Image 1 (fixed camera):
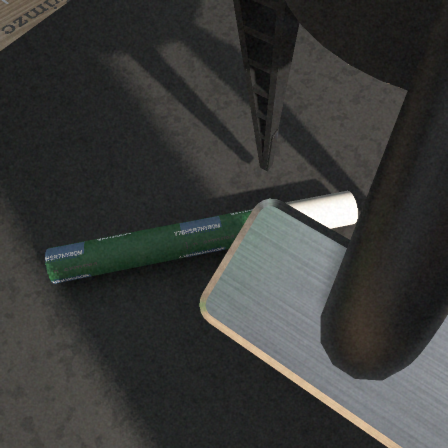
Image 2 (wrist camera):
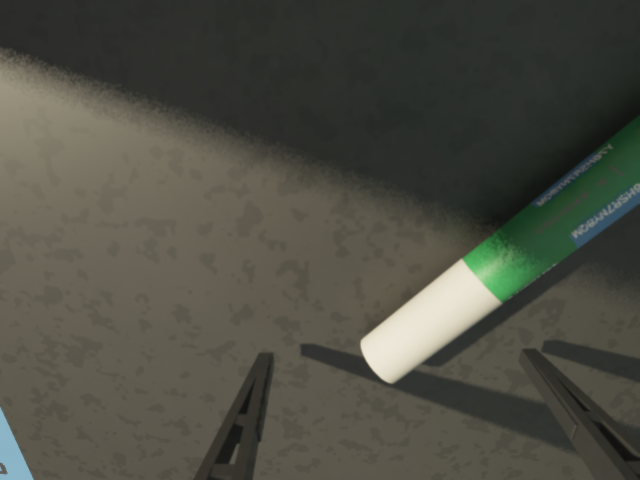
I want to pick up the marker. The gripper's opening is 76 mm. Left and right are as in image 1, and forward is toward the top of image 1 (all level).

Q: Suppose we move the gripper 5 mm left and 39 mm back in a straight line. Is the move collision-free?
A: No.
